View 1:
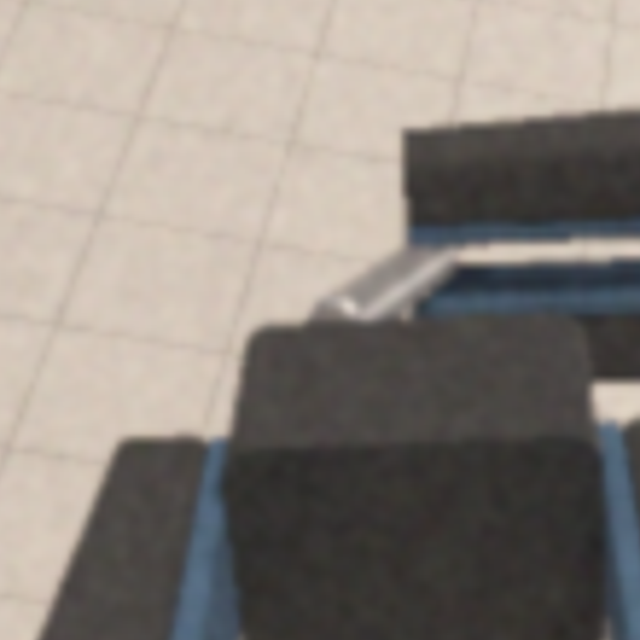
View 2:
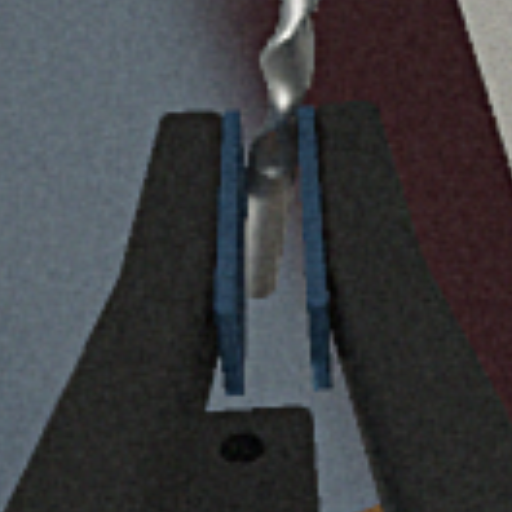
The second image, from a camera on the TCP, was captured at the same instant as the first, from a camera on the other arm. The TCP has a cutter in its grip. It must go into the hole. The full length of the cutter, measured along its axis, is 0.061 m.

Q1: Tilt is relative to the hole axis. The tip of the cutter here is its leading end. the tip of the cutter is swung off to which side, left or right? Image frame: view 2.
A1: left
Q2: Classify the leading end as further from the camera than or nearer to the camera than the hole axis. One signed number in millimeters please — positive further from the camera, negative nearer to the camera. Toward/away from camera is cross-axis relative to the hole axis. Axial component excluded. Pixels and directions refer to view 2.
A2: 2.1
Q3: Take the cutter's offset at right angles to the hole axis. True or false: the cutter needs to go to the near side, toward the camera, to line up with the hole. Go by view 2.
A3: True
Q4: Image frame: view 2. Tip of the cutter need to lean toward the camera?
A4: Yes
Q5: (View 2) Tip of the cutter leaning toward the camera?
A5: No
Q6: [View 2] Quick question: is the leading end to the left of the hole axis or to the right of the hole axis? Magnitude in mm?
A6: right, 4.2 mm
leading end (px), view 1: [334, 327]
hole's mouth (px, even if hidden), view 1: [347, 426]
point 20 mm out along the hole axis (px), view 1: [354, 318]
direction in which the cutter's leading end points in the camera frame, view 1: [-0.28, 0.39, -0.88]
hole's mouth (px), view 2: [242, 445]
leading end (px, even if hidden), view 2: [255, 283]
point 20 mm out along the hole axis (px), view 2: [229, 336]
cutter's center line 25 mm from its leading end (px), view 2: [272, 165]
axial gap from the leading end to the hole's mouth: 26.6 mm
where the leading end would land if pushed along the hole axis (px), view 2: [270, 431]
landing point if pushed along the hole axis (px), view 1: [321, 469]
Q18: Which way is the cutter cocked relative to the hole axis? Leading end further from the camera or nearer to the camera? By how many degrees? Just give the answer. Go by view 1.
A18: nearer, 6 degrees
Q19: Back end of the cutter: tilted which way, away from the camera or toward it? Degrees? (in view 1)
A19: Away from the camera, 6°
